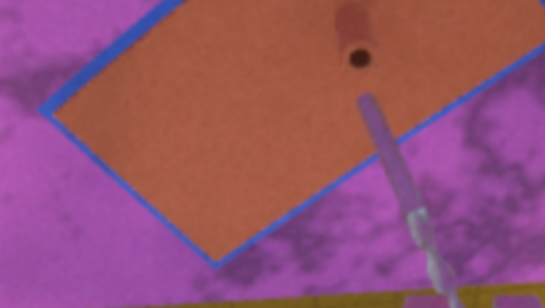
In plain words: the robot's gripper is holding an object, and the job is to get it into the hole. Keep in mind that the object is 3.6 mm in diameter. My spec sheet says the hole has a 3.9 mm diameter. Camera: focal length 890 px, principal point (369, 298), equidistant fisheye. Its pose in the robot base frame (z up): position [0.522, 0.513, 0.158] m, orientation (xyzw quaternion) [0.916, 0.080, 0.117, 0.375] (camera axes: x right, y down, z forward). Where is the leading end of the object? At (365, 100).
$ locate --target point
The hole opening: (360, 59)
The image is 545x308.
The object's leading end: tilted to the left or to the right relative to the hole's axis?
left

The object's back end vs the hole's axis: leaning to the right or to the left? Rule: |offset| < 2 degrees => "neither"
right

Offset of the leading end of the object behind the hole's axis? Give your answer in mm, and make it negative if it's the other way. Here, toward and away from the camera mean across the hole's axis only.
+3.5

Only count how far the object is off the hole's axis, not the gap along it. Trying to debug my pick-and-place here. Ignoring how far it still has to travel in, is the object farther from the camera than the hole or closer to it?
Farther

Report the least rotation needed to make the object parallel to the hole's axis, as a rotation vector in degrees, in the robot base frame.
[-8, -13, 0]

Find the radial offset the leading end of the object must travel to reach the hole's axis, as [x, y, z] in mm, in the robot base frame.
[-0.9, 3.5, -0.3]

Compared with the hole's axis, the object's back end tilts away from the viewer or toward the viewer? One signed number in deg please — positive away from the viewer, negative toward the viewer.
+13

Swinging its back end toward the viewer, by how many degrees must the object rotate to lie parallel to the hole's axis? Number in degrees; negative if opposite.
+13

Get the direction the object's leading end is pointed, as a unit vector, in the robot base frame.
[-0.15, 0.08, -0.99]

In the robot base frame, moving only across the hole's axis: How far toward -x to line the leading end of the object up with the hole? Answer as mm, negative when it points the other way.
+0.9
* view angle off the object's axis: 42 degrees
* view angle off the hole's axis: 26 degrees
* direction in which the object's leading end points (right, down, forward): [-0.27, -0.76, 0.59]
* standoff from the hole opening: 8.6 mm
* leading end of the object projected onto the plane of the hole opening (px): (361, 77)
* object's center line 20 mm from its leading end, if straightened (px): (377, 162)
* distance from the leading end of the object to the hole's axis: 3.6 mm
